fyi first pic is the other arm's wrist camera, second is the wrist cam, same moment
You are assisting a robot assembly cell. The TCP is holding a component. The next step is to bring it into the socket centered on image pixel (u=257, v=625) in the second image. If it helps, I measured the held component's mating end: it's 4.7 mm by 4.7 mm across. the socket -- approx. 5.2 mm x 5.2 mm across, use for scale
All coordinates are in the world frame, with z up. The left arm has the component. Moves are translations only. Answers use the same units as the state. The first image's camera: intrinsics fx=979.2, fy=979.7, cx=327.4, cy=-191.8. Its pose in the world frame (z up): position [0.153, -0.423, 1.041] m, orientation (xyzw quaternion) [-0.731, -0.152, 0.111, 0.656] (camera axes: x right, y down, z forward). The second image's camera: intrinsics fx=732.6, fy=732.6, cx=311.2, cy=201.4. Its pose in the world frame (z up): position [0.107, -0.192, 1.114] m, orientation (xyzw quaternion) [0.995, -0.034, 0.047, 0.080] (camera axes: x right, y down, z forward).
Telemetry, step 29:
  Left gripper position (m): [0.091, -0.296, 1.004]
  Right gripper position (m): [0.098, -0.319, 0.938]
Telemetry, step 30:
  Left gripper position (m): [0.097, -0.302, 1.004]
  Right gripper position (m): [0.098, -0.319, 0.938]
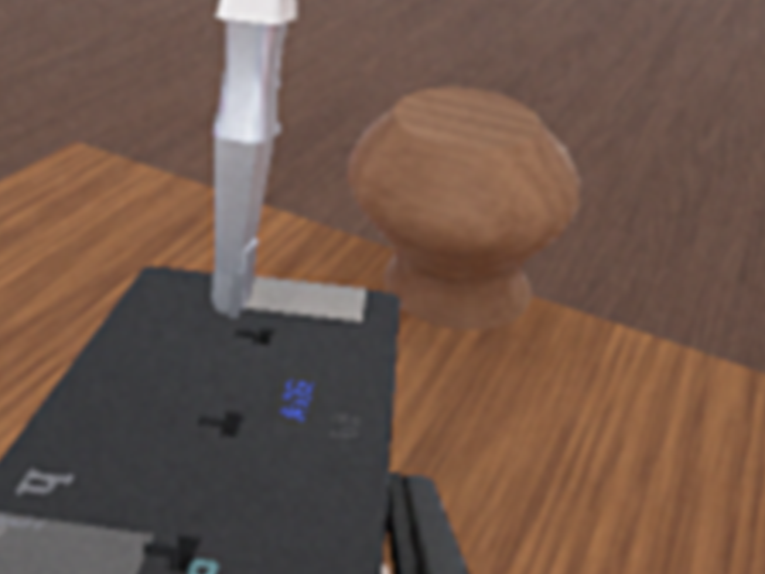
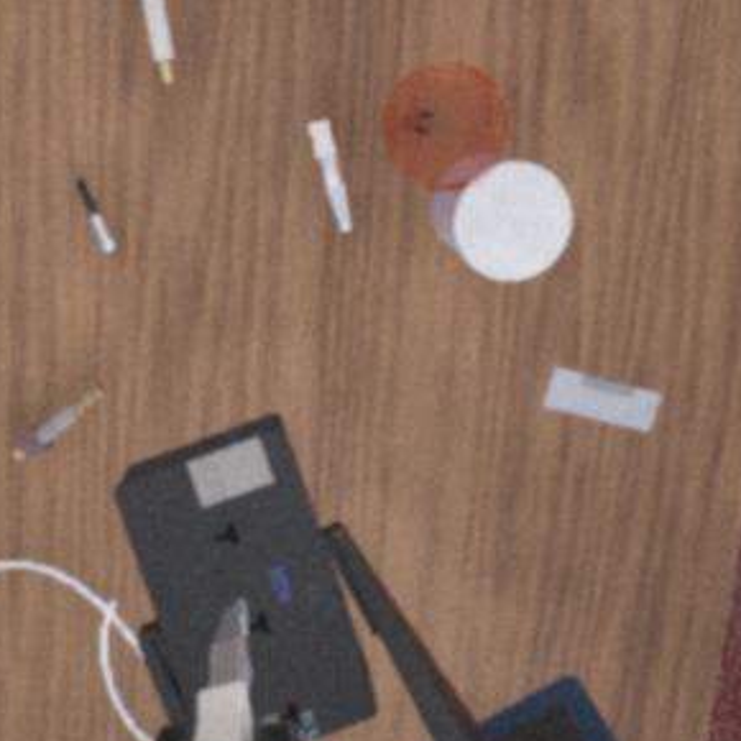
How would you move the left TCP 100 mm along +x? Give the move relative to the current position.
[0.100, 0.000, 0.000]
